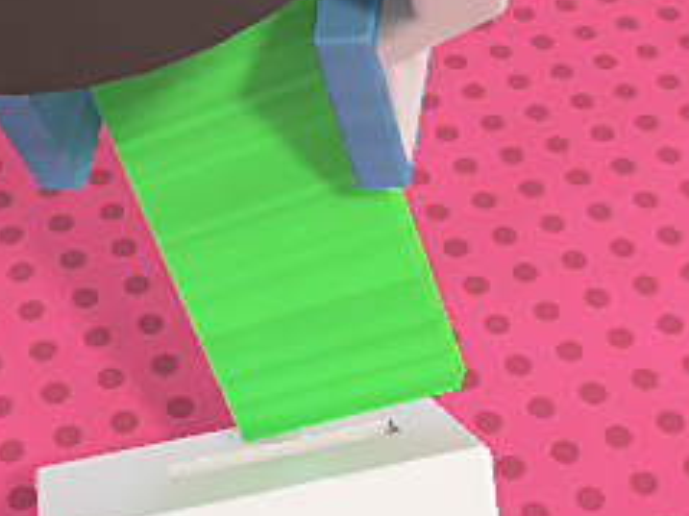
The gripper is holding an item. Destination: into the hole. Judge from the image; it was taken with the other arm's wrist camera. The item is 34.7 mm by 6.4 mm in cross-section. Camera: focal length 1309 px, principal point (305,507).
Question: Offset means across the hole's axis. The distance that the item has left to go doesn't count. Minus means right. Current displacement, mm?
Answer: -11.2 mm
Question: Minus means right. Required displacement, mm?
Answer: 11.2 mm
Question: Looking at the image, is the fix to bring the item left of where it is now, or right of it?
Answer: The fix is to bring it left.
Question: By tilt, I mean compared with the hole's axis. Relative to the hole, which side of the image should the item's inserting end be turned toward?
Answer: Left
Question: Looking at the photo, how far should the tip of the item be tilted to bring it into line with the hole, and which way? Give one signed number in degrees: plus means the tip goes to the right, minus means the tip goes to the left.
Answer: -13°
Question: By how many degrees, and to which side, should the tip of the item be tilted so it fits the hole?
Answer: 13° to the left
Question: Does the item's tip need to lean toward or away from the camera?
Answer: It needs to lean toward the camera.
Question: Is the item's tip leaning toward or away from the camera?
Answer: It's leaning away from the camera.
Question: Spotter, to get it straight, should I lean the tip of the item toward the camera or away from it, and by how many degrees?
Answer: Toward the camera, 4°
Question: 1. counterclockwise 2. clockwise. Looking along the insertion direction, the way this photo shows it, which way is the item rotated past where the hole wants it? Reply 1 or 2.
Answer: 2
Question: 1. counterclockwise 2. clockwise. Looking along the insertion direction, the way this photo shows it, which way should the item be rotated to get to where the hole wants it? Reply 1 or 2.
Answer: 1
